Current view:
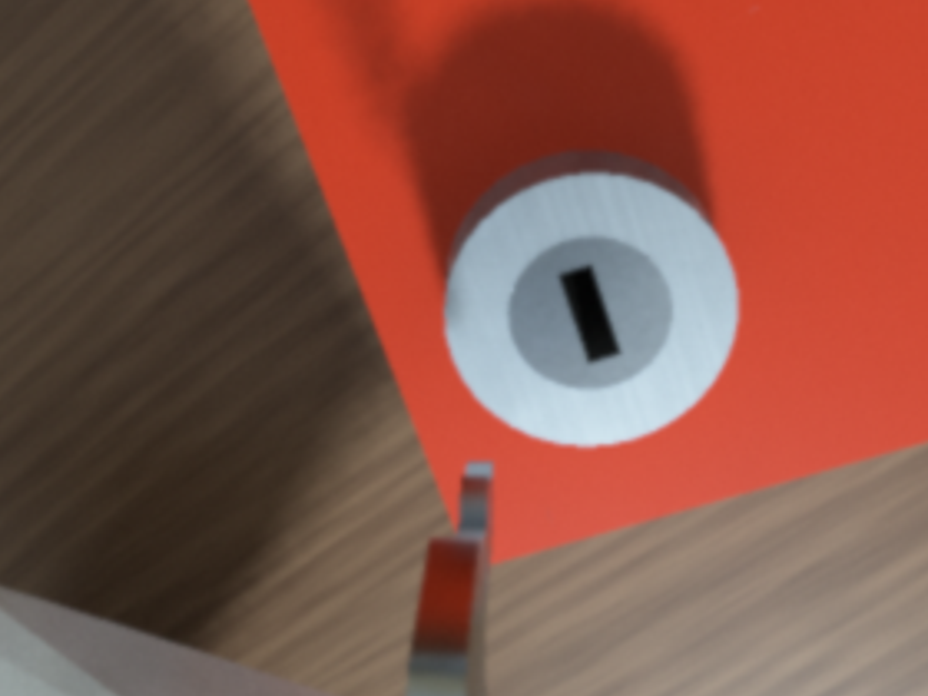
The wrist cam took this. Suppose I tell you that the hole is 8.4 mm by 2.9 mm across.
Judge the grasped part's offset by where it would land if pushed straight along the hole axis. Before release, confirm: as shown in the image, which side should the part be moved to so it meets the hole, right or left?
Right
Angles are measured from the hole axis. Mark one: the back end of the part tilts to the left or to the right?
left
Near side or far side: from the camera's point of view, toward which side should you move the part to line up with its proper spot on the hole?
Near side
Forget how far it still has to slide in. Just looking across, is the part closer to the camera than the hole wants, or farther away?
farther away
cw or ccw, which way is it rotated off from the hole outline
cw
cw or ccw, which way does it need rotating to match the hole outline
ccw
